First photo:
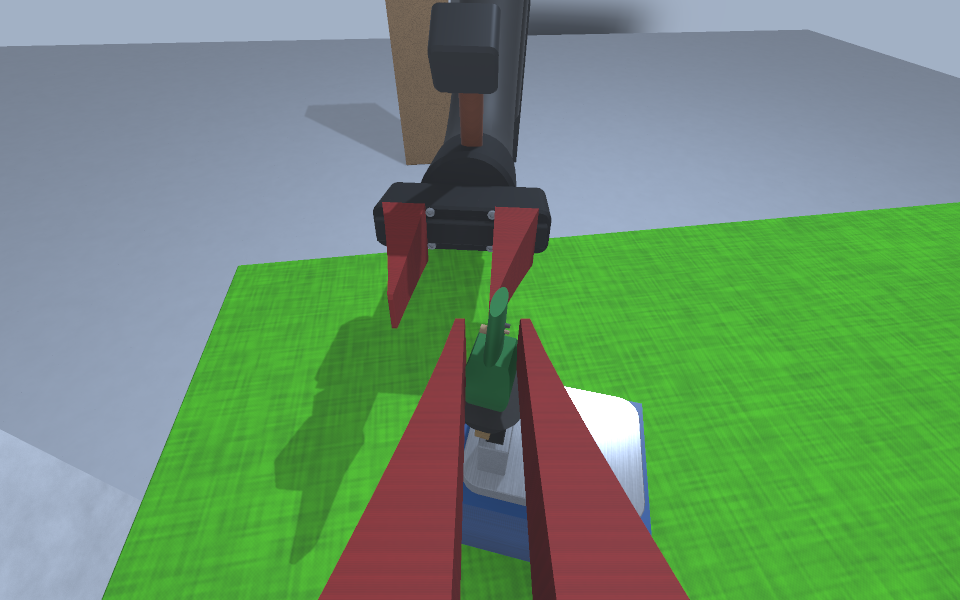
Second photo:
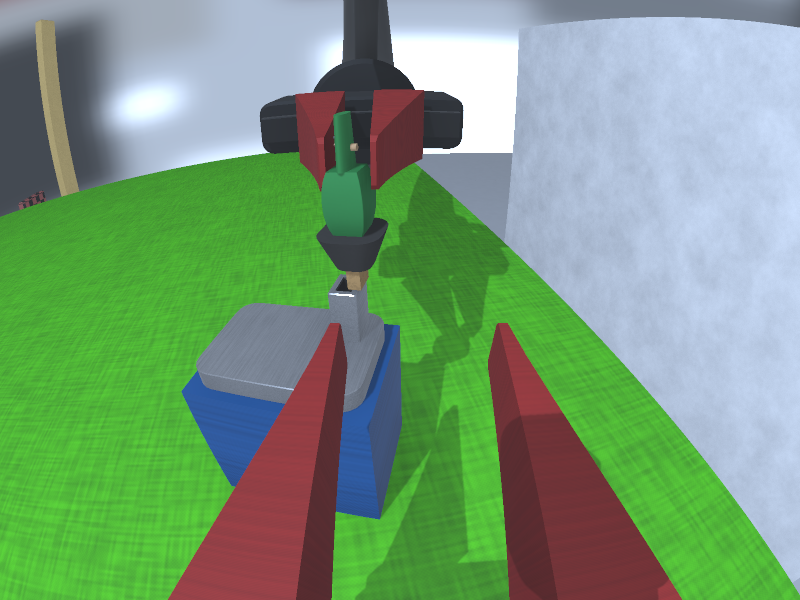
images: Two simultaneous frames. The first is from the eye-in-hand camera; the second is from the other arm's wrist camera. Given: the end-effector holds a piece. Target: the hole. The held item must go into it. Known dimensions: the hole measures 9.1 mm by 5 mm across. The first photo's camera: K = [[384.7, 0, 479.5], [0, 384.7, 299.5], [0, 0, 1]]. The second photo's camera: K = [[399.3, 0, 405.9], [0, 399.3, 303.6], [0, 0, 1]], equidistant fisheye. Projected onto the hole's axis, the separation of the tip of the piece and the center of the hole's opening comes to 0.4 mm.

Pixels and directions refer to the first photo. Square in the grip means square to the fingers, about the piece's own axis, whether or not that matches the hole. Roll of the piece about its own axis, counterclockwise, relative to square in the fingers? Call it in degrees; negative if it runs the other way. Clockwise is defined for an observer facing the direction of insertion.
-16
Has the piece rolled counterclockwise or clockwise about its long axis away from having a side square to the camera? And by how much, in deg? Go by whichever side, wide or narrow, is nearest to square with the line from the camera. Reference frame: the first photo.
Clockwise, 9°
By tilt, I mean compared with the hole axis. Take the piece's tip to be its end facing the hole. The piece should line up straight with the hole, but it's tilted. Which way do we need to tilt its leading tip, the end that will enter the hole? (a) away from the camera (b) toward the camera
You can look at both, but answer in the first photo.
a
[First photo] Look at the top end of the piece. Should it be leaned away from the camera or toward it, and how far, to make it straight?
Toward the camera, 2 degrees
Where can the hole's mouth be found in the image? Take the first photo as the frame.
(497, 428)
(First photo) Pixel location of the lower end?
(485, 426)
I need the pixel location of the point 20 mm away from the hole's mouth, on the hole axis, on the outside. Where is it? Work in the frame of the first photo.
(500, 397)
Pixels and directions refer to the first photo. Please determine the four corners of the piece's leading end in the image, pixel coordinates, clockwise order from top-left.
(481, 413), (494, 417), (488, 440), (474, 436)
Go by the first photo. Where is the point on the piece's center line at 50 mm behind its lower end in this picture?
(496, 323)
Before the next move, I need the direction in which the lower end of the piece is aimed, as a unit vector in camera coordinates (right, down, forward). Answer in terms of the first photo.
[-0.05, 0.72, 0.70]
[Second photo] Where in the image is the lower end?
(358, 283)
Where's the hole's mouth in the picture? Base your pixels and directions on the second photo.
(347, 284)
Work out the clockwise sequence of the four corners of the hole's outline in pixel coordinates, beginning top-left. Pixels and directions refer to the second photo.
(344, 277), (357, 278), (350, 291), (336, 290)
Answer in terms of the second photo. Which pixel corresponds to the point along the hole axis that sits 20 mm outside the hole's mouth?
(342, 230)
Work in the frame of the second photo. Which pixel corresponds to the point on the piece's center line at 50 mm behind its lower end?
(344, 137)
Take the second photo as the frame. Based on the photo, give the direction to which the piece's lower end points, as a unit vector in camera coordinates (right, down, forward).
[0.03, 0.82, 0.57]
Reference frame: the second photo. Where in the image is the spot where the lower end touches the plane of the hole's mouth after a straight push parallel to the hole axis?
(358, 284)
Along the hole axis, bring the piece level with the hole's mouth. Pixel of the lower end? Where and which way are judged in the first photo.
(485, 427)
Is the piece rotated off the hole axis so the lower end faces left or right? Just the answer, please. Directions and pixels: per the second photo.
Right
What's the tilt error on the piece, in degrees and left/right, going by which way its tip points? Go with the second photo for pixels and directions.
2° right
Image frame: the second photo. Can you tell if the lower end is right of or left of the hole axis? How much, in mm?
Right, 4 mm
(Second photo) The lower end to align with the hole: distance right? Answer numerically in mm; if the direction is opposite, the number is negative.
-4
